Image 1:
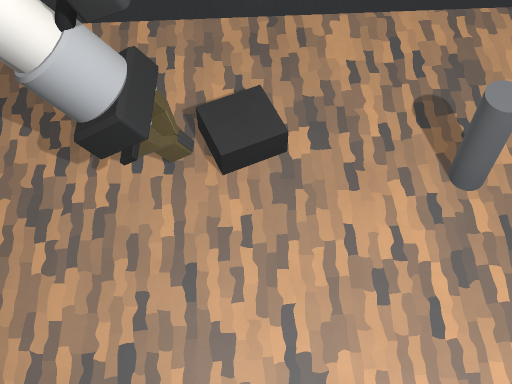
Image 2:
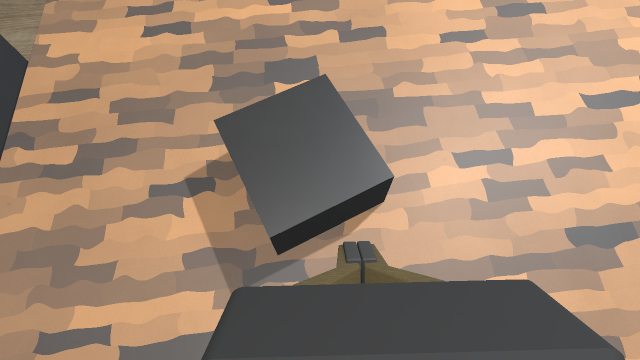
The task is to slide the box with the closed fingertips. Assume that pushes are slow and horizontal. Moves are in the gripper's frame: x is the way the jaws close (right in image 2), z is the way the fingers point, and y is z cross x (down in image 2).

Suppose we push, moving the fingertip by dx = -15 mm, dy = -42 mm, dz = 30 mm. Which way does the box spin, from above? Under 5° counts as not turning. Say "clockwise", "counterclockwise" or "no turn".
counterclockwise

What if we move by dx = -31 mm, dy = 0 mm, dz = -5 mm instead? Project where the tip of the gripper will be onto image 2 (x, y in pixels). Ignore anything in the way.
(281, 278)

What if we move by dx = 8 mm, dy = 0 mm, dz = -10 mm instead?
(379, 281)
